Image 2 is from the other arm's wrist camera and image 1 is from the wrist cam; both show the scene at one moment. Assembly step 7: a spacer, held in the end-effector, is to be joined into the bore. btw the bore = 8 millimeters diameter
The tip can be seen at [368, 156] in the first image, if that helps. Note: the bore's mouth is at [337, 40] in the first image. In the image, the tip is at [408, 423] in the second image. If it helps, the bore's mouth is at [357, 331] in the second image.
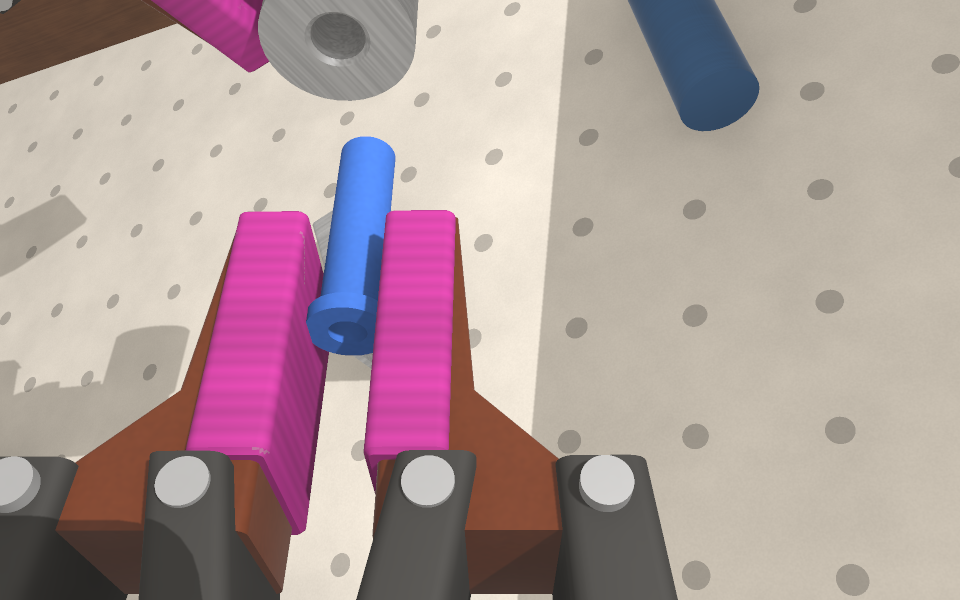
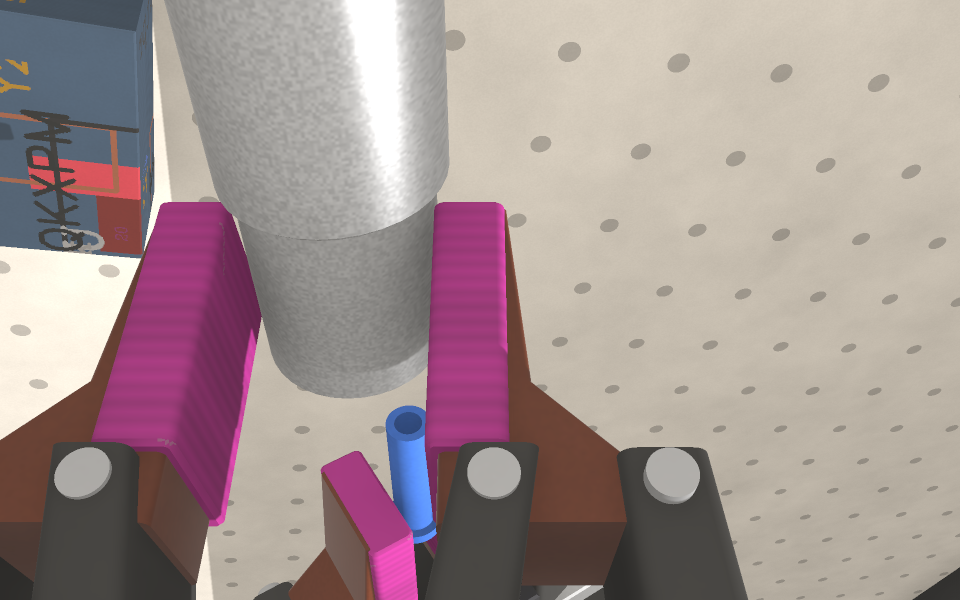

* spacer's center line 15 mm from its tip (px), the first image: [357, 246]
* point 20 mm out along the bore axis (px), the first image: [323, 135]
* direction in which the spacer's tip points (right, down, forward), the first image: [0.01, -0.80, 0.59]
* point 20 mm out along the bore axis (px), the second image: [370, 425]
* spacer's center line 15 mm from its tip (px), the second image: [412, 479]
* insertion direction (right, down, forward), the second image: [0.00, -0.72, -0.70]
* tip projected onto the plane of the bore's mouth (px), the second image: [397, 313]
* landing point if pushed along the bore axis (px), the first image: [380, 40]

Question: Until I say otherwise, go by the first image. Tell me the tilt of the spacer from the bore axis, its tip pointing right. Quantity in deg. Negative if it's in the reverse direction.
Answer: +1

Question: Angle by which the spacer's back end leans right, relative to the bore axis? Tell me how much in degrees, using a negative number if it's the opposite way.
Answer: -1

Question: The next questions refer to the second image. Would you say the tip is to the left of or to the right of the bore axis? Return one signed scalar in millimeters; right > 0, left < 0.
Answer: +6

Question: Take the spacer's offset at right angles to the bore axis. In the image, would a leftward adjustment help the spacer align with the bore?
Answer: Yes
